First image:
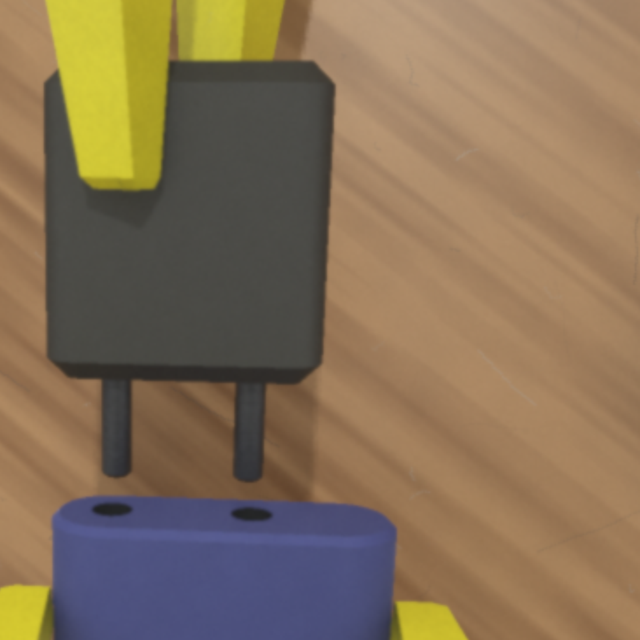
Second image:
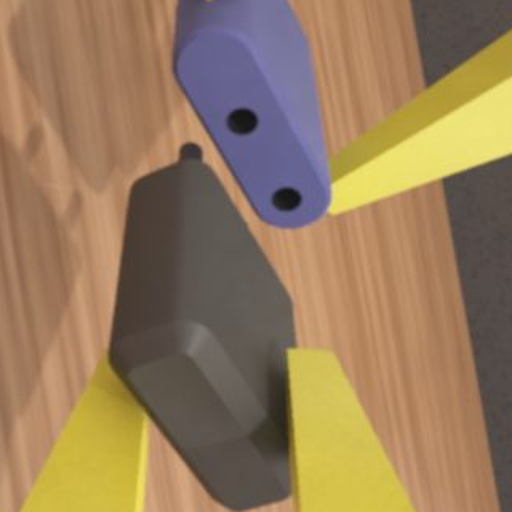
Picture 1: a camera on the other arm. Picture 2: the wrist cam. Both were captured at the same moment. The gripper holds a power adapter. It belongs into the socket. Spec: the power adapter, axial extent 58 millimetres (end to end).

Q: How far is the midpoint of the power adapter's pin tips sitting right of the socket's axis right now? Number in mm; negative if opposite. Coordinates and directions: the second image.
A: -9
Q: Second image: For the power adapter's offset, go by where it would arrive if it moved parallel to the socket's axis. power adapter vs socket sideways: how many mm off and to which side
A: 9 mm, left
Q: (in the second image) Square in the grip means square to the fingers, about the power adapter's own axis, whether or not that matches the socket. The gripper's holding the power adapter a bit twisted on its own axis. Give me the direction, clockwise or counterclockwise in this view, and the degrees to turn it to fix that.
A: Clockwise, 26.5°
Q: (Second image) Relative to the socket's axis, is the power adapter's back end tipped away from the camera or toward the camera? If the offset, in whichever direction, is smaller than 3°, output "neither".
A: neither
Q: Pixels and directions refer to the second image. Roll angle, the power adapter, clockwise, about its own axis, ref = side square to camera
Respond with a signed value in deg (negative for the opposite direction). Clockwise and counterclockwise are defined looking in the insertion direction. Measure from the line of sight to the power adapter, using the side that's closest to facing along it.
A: -26.9
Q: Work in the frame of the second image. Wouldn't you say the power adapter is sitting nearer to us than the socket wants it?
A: No
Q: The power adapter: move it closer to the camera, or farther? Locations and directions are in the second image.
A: Closer
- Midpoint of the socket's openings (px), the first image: [181, 511]
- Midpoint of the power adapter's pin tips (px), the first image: [181, 476]
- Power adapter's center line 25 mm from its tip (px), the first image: [184, 305]
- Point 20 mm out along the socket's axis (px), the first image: [184, 367]
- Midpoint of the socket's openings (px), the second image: [265, 161]
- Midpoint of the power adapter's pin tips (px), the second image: [214, 189]
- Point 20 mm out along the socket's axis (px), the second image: [269, 230]
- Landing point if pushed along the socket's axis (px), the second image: [214, 183]
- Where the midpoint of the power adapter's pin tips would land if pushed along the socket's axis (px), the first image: [181, 487]
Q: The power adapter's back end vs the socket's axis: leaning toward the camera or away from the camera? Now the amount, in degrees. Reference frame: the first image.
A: 0.0°
